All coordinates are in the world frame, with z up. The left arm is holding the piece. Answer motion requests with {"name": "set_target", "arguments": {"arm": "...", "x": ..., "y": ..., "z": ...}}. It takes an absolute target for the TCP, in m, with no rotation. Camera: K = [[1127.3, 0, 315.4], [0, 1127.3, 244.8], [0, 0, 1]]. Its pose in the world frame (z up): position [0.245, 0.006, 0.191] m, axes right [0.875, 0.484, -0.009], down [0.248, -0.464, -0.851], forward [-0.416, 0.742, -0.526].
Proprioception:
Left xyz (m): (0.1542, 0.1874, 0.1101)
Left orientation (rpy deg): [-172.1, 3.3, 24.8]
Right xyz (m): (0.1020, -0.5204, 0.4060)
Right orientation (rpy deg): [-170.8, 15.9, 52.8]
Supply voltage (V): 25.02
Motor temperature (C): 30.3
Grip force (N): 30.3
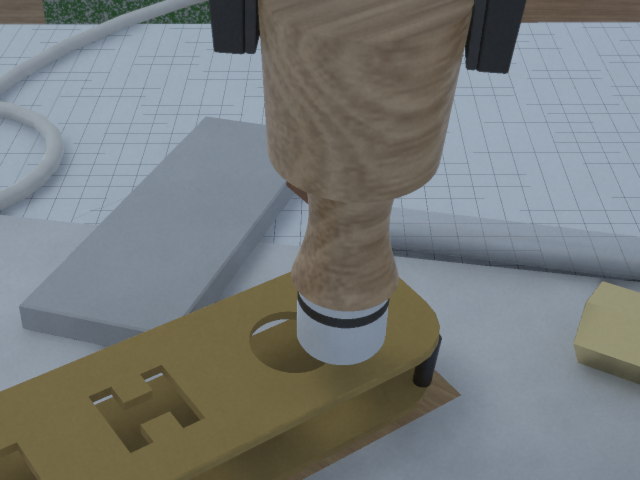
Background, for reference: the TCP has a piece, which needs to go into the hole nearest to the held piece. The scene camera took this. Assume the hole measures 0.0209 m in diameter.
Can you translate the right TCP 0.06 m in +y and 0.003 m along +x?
{"name": "set_target", "arguments": {"arm": "right", "x": 0.1050, "y": -0.4604, "z": 0.4060}}

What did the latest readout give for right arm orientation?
[-170.8, 15.9, 52.8]
